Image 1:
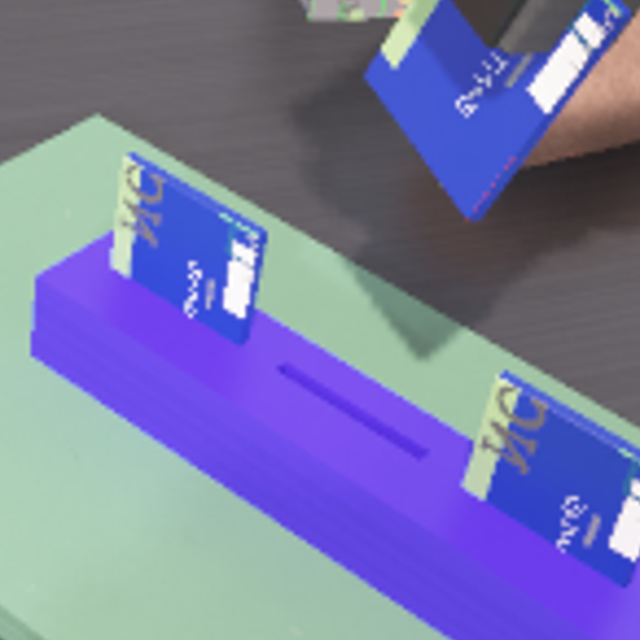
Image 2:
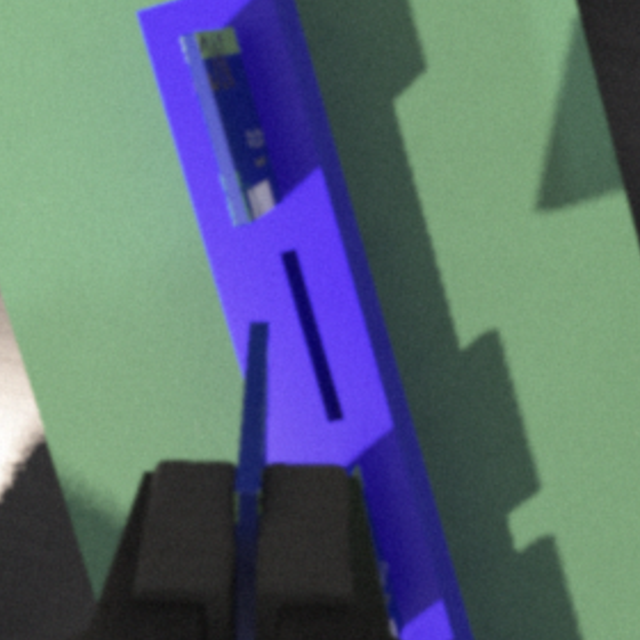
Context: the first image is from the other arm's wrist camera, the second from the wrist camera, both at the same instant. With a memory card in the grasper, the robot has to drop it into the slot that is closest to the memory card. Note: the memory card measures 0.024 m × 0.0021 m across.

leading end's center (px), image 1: (420, 146)
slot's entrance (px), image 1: (351, 410)
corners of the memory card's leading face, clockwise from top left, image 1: (363, 76), (376, 75), (479, 219), (466, 221)
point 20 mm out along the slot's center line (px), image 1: (379, 295)
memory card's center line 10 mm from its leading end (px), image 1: (461, 86)
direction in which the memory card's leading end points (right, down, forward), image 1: [-0.38, 0.63, 0.68]
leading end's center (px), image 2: (258, 419)
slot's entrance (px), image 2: (312, 336)
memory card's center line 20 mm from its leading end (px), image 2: (251, 527)
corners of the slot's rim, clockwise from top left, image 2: (279, 252), (296, 248), (344, 419), (328, 423)
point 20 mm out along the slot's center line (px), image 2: (284, 373)
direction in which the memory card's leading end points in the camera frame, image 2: [0.02, -0.41, 0.91]
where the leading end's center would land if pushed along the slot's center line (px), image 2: (323, 332)
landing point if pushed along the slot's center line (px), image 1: (357, 403)

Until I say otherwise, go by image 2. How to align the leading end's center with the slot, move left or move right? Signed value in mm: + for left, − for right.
1.5

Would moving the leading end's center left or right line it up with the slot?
left

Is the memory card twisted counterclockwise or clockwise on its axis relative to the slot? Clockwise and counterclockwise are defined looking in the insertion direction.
clockwise

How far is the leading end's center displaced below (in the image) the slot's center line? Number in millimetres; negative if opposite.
-0.6

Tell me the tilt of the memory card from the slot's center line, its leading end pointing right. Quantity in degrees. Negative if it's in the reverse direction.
-9.7

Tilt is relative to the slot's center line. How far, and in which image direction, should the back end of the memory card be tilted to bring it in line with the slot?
9.7° to the left

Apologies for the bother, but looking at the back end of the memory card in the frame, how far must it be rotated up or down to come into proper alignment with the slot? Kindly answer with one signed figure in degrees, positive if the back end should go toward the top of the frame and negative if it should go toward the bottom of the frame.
+14.3°

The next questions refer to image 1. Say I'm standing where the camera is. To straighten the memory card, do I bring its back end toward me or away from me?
Away
